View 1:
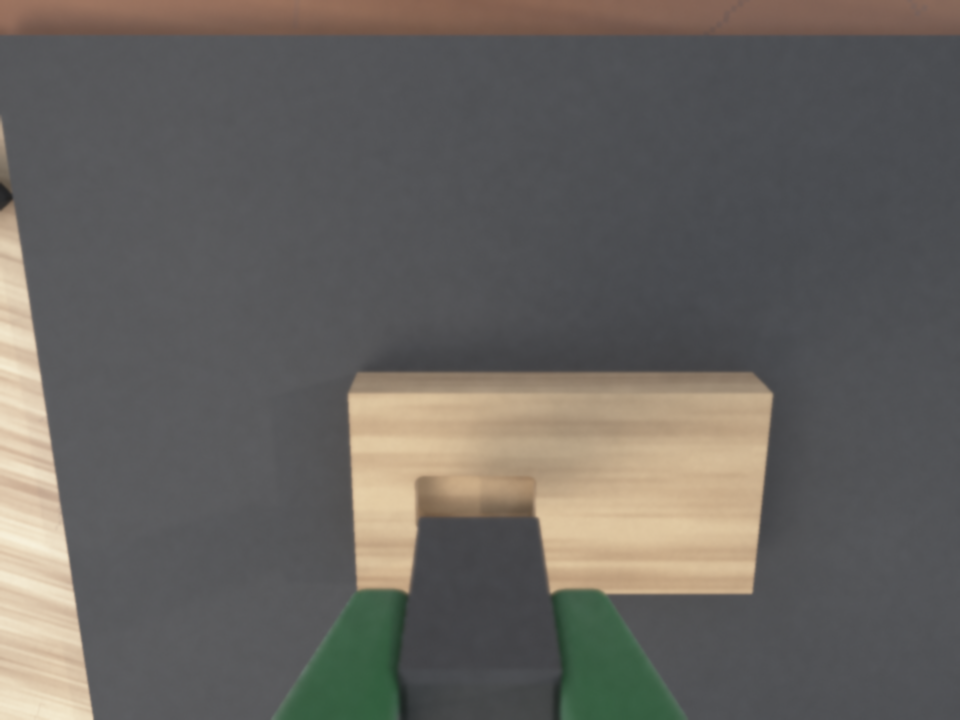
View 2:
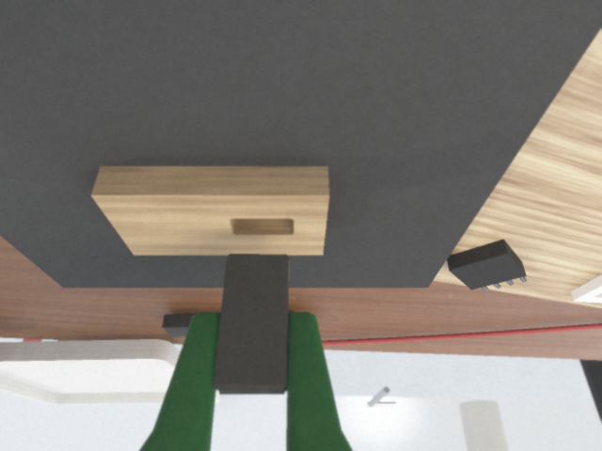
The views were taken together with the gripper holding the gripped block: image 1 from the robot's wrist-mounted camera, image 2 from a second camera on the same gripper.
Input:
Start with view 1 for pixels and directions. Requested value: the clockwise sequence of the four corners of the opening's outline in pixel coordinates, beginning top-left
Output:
(414, 476), (536, 476), (535, 531), (415, 531)
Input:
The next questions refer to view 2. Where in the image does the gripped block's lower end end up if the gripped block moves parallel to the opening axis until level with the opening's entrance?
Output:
(260, 226)
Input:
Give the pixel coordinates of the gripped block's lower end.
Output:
(259, 258)
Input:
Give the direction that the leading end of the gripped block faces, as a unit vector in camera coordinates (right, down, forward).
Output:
[0.00, -0.85, 0.53]
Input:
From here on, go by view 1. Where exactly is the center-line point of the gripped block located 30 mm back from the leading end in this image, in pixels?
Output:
(480, 684)
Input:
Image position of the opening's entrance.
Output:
(475, 503)
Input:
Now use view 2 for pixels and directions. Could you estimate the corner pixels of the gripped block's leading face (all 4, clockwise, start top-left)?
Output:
(229, 253), (286, 253), (287, 264), (232, 263)
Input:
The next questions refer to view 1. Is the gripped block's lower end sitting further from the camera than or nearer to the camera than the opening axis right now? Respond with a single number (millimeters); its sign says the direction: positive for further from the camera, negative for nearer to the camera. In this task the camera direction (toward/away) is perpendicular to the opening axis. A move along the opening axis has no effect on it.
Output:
0.1
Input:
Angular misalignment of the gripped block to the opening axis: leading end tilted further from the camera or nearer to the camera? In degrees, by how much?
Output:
0°
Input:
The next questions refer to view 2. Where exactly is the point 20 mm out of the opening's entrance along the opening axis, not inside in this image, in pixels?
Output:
(258, 294)
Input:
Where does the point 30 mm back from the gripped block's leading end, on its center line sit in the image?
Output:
(251, 376)
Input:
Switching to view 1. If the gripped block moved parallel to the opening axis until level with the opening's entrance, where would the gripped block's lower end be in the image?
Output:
(478, 504)
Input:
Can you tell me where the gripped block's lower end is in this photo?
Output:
(478, 538)
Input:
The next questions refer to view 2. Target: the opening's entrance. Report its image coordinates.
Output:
(262, 226)
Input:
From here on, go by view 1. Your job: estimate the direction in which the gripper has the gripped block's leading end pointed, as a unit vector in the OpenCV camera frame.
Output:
[0.00, -0.29, 0.96]
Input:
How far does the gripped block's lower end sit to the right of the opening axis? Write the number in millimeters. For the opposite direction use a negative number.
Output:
0.5
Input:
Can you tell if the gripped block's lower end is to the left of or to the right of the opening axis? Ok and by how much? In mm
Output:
Right, 0.5 mm
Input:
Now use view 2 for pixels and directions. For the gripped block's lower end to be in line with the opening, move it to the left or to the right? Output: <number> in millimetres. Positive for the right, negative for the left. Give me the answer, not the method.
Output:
0.5
